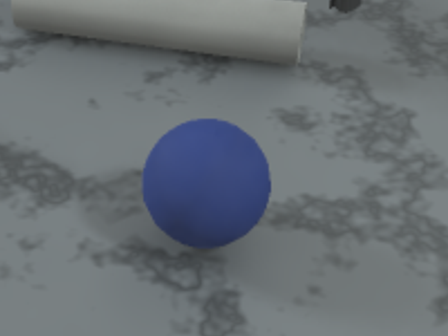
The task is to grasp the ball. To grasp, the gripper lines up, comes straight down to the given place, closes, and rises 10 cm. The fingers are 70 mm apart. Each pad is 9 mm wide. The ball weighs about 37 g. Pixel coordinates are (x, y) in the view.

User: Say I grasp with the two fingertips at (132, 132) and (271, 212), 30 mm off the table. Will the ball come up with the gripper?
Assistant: Yes
